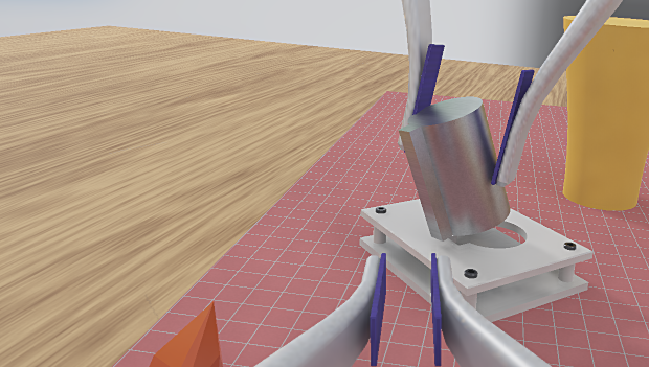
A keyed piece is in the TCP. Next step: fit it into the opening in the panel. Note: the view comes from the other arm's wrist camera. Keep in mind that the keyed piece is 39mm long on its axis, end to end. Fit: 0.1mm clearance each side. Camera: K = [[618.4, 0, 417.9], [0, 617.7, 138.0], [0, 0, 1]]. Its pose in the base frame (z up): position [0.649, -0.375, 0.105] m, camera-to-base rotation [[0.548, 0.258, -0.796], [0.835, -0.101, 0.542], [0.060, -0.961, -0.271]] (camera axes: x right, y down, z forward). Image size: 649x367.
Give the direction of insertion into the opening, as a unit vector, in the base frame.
[0.00, 0.00, -1.00]
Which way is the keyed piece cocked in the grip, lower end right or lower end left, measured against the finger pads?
Right
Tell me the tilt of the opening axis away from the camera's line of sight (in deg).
66°
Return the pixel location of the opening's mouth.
[490, 232]
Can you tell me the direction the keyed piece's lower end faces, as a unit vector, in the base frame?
[0.14, 0.30, -0.94]
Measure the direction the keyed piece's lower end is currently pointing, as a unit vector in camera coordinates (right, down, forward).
[0.27, 0.91, 0.30]
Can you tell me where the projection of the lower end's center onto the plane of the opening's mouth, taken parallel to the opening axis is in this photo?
[472, 236]
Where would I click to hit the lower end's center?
[474, 216]
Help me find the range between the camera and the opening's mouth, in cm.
22.3 cm
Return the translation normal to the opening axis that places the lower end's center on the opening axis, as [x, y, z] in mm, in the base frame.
[0.2, 8.1, 0.0]
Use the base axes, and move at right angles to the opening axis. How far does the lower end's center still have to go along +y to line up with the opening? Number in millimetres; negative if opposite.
8.1
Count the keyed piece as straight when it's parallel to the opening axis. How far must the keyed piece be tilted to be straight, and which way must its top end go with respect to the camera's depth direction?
5 degrees, top end away from the camera
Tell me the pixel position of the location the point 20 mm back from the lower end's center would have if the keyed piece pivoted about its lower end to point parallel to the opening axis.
[479, 161]
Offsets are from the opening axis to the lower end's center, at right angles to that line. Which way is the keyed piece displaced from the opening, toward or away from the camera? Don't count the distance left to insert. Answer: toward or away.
toward
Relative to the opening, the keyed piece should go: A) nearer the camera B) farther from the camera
B
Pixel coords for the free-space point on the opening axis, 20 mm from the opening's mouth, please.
[496, 179]
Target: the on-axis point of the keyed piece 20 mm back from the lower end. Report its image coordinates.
[459, 164]
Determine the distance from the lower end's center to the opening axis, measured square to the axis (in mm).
8.1 mm
